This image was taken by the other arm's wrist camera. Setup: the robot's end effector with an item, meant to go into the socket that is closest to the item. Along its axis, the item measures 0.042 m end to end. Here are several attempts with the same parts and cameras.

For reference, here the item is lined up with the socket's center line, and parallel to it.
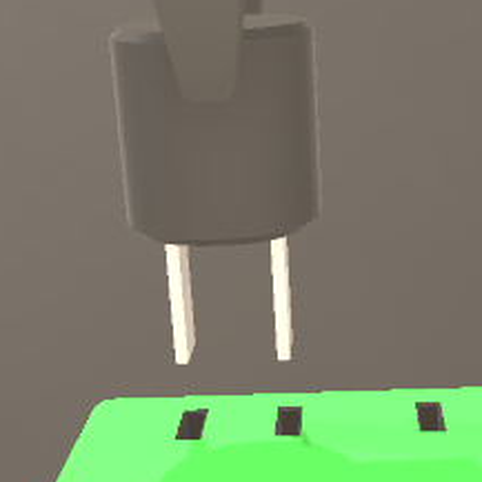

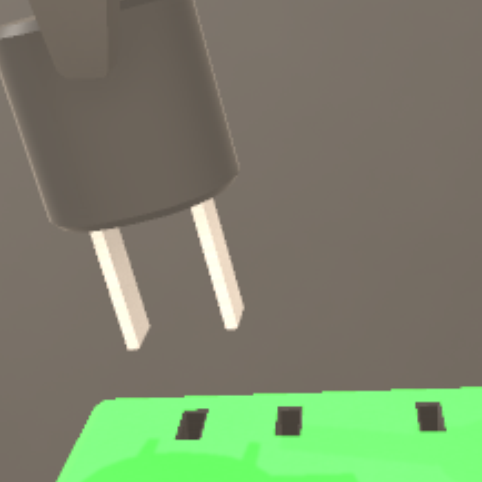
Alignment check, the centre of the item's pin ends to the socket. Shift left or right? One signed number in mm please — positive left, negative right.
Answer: -5.8
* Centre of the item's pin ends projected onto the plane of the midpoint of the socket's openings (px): [195, 424]

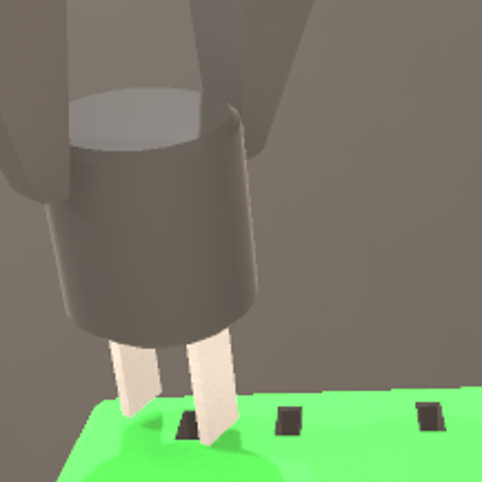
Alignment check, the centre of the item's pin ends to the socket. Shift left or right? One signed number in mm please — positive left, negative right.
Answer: -7.7
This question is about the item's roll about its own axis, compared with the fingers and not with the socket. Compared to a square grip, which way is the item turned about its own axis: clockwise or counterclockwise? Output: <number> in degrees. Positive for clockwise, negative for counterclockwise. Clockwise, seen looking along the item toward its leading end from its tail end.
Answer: -16
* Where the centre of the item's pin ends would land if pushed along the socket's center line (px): [181, 426]

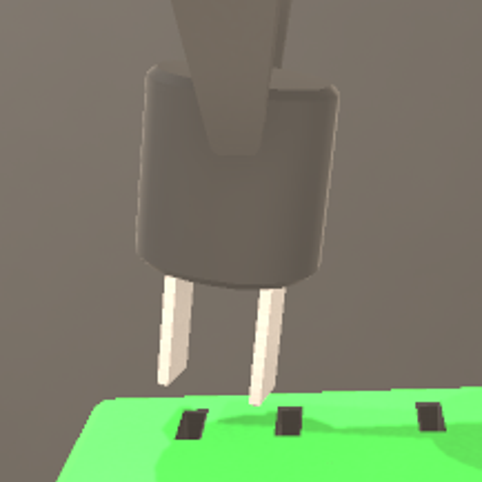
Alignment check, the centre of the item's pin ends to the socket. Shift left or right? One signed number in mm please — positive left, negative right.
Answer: -2.8
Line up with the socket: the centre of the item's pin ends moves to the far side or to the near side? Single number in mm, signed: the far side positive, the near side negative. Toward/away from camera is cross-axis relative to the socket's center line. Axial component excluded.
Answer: -3.5
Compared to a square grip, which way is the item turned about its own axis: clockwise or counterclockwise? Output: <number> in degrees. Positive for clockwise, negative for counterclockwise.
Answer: +14
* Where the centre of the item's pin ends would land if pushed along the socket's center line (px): [218, 412]

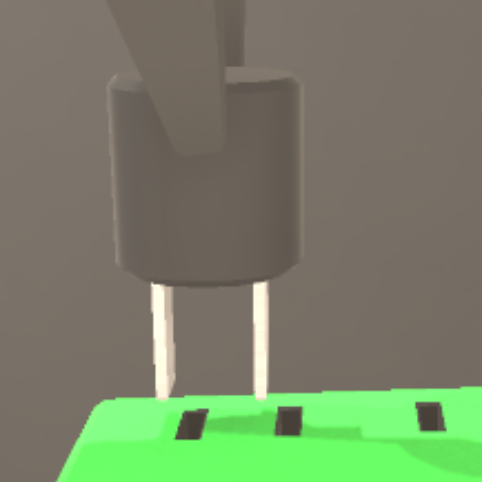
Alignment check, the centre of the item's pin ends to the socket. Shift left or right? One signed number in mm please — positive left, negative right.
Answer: -3.1
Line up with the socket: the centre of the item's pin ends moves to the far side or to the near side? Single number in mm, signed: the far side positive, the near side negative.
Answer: -2.9
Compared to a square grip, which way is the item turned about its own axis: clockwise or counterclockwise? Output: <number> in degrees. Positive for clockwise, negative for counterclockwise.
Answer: 0
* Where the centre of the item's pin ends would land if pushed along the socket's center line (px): [216, 414]

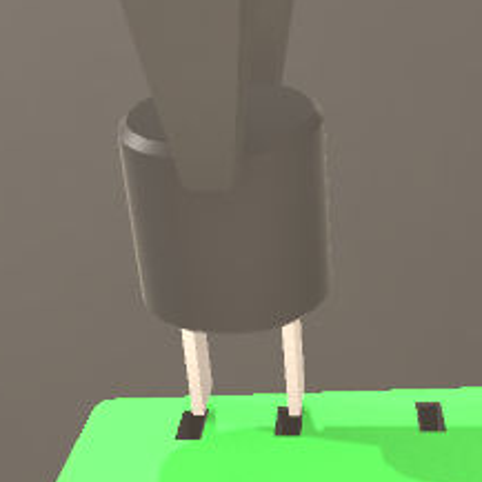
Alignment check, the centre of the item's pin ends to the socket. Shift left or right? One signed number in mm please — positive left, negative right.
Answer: +1.4
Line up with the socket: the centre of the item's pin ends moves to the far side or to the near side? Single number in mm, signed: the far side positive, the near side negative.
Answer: -3.5
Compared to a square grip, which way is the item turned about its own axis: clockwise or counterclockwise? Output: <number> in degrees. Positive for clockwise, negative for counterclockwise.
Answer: 0
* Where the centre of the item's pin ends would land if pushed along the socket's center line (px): [250, 409]

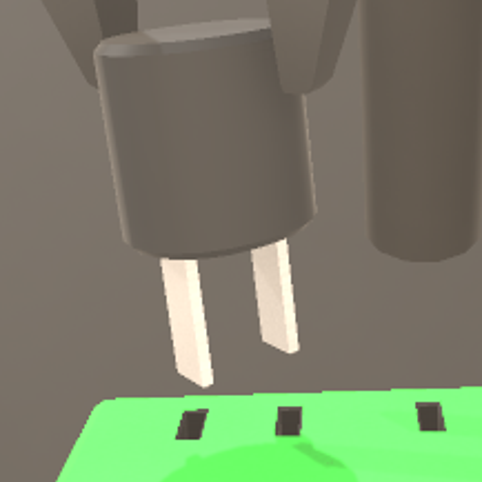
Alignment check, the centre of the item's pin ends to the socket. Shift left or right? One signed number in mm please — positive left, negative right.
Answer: +0.4
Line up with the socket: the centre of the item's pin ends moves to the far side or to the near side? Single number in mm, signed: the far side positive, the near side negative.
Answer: +1.7
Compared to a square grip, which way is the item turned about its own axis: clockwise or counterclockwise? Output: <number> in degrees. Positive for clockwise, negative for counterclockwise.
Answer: +28
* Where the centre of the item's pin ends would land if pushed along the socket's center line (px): [243, 428]

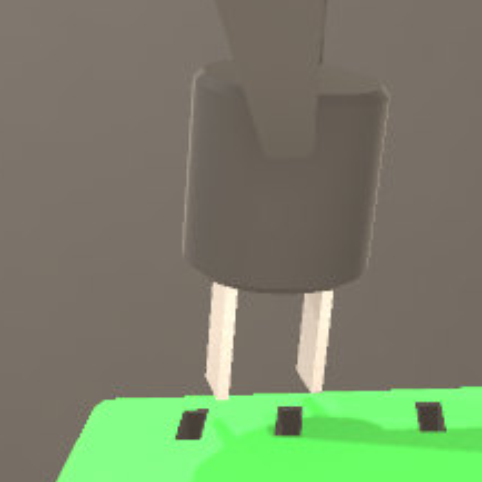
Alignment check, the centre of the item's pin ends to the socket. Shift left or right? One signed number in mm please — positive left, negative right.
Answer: +3.3
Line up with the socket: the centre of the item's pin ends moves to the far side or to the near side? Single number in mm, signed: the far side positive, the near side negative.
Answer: -2.7
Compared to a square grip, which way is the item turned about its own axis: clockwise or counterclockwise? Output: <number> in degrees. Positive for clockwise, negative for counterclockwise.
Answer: -21
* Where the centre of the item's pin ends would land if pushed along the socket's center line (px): [264, 410]
